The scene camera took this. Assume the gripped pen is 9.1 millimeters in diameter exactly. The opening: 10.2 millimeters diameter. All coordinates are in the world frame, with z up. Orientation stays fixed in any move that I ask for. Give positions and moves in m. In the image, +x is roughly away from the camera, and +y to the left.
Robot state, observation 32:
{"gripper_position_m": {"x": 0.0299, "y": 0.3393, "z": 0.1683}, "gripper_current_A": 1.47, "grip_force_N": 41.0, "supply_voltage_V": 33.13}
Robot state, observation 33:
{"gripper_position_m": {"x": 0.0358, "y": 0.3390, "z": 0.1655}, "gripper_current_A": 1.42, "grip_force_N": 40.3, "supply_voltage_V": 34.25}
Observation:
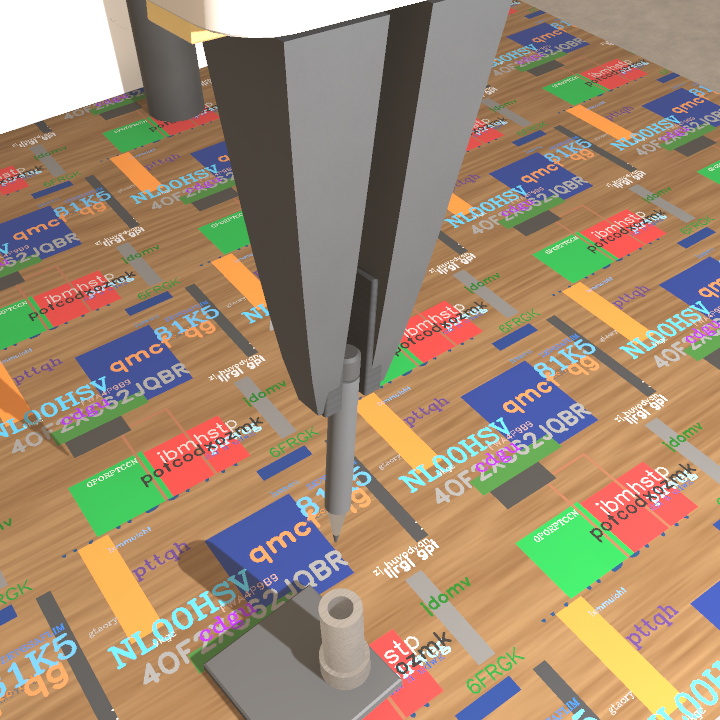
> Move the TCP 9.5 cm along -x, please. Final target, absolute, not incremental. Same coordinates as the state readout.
{"x": -0.0592, "y": 0.3390, "z": 0.1655}
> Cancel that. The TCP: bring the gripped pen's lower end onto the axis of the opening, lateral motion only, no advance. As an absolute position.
{"x": 0.0360, "y": 0.3392, "z": 0.1655}
